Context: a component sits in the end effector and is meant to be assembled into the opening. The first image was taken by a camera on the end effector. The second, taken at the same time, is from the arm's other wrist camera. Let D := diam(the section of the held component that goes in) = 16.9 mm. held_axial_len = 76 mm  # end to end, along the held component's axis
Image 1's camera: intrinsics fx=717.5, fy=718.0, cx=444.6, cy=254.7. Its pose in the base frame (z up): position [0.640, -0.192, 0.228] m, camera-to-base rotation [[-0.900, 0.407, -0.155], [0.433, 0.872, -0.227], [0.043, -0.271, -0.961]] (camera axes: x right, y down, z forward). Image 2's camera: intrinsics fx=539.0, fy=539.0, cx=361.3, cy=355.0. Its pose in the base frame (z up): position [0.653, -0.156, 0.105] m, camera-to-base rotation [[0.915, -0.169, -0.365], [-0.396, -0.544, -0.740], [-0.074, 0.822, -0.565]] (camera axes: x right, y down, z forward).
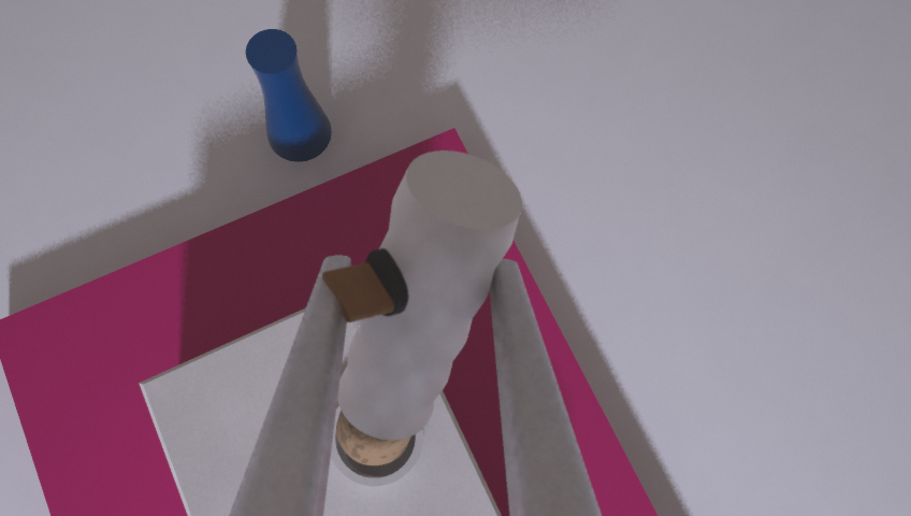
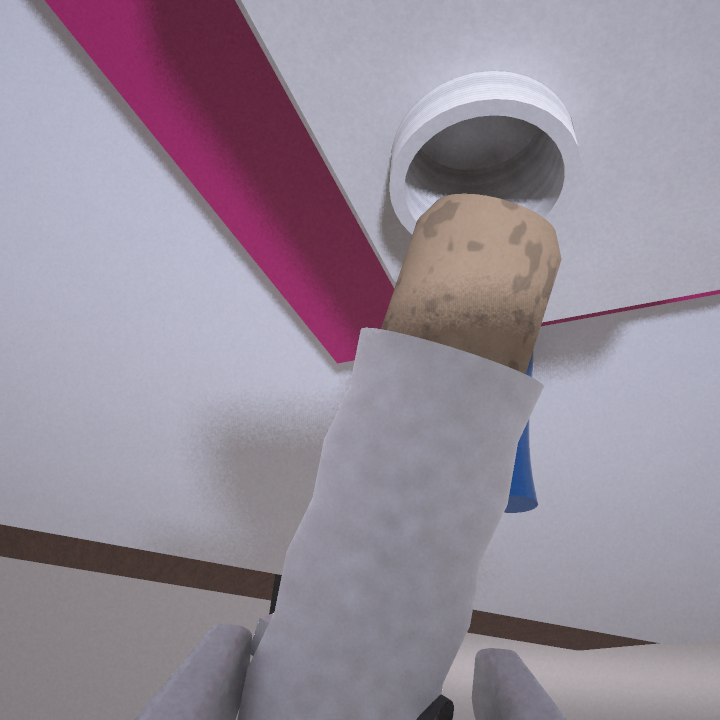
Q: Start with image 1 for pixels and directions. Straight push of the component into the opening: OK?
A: No. Swing the component's back end 14° left and 30° toward the bottom of the picture, pivoting on its tip. Then push it straight in.
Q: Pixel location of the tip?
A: [370, 437]
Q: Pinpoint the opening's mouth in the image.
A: [375, 436]
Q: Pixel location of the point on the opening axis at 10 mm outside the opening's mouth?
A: [373, 434]
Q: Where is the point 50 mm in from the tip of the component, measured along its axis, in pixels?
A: [425, 293]
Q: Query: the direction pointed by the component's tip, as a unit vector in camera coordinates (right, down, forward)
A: [-0.27, 0.70, 0.66]
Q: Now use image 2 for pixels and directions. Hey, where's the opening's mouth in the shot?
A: [482, 188]
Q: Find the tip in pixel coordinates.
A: [493, 223]
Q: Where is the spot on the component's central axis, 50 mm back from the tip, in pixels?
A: [357, 645]
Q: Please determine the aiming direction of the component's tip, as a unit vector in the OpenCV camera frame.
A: [0.32, -0.95, 0.06]
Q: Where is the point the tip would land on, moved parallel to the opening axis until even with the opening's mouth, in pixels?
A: [489, 185]
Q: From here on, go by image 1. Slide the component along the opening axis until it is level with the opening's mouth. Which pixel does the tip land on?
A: [372, 438]
